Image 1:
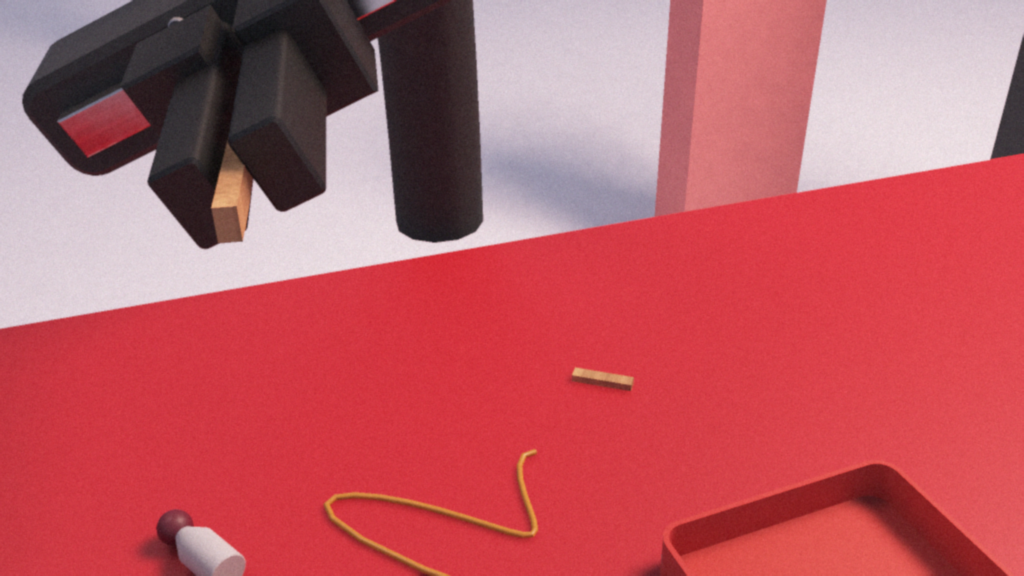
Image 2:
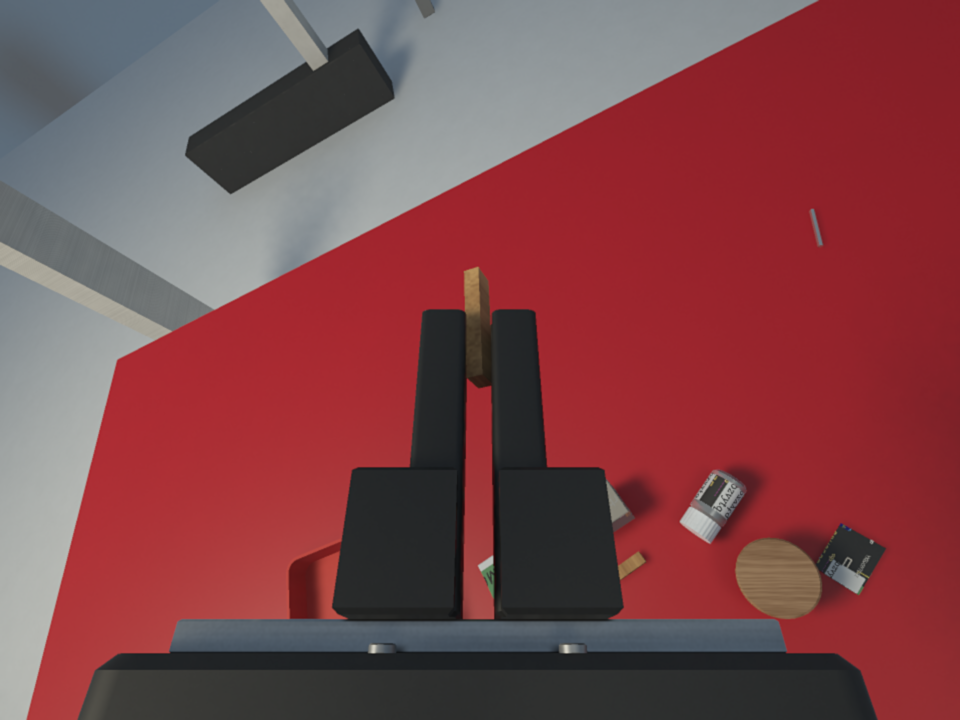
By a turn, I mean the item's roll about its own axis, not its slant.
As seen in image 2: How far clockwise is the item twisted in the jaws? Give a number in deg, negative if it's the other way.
-24
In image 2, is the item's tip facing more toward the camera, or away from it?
away
